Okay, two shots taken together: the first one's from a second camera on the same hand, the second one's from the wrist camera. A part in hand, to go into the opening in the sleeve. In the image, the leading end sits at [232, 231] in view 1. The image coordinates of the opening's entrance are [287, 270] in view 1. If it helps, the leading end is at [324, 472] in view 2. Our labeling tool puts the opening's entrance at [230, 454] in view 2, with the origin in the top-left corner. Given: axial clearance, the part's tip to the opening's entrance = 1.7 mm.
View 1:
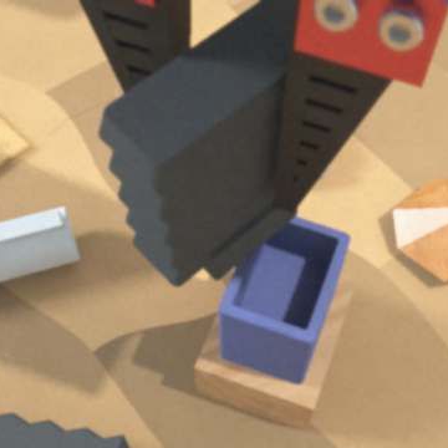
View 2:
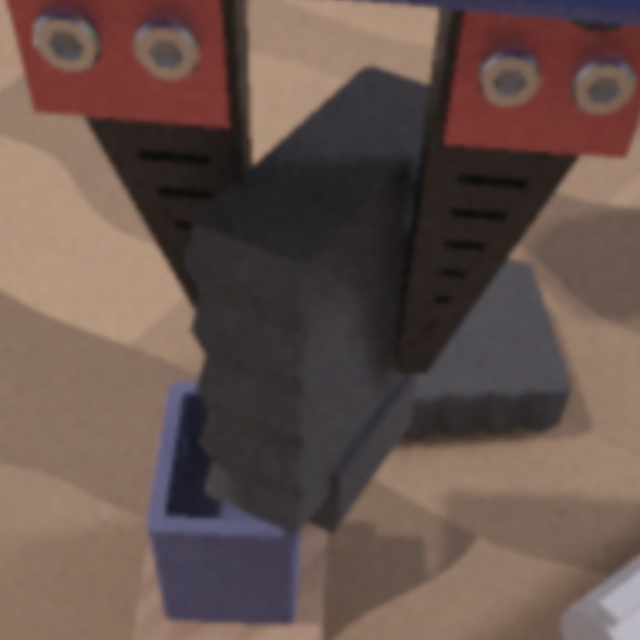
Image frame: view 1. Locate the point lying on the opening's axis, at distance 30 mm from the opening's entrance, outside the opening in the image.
[300, 185]
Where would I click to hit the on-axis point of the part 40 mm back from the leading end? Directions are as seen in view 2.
[335, 234]
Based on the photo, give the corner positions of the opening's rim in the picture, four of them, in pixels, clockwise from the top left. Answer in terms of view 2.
[183, 391], [291, 397], [281, 522], [163, 516]
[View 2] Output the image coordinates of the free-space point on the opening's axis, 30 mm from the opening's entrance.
[219, 297]
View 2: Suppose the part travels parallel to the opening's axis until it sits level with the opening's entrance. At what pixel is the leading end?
[323, 479]
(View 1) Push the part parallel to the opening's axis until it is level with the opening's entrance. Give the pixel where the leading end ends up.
[232, 236]
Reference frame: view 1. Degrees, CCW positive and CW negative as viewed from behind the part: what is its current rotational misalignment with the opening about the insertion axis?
-27°
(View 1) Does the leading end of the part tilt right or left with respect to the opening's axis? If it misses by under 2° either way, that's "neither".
neither
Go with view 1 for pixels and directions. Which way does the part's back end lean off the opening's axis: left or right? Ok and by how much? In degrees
Left, 1°
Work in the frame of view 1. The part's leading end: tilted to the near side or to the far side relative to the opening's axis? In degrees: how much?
Far side, 4°
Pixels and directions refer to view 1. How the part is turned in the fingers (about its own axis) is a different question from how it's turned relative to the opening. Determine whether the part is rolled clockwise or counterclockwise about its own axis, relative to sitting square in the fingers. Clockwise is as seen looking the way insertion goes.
Clockwise
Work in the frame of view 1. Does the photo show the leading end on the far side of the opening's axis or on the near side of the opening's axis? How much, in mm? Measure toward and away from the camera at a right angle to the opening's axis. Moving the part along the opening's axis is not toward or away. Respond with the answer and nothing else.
Far side, 7.2 mm
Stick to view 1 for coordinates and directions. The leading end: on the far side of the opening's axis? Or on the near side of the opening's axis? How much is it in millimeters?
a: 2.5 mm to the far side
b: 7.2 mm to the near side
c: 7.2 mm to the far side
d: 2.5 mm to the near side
c
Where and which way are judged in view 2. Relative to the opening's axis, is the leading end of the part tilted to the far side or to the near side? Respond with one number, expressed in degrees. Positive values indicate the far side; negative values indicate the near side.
-4
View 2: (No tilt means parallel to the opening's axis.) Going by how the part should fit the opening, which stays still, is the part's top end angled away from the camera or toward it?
The top end is angled 4 degrees away from the camera.
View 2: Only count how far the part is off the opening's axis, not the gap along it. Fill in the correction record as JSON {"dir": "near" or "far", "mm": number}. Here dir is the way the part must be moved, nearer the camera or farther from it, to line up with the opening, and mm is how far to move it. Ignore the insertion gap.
{"dir": "far", "mm": 4.7}
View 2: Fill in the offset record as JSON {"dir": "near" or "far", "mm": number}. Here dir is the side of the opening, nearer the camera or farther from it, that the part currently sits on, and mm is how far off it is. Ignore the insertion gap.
{"dir": "near", "mm": 4.7}
